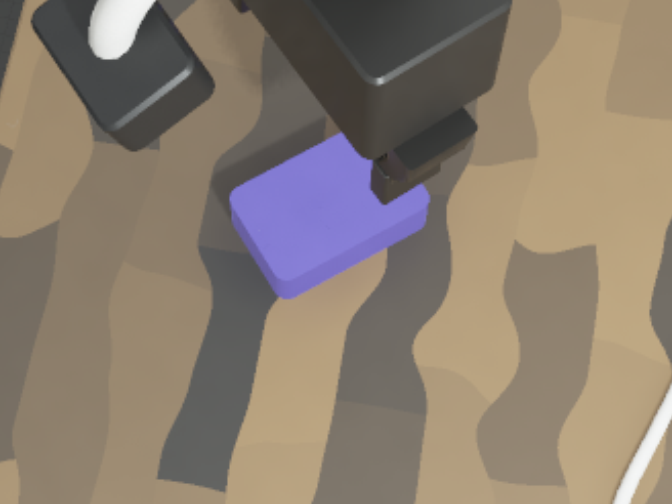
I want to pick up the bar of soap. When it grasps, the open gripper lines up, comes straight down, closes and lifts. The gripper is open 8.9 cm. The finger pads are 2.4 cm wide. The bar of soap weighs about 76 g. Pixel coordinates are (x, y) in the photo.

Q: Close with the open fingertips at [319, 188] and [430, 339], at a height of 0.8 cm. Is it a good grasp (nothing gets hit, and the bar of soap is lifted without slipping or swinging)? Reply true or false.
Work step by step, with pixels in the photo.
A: Way in: a finger hits the bar of soap at [341, 160].
Answer: false
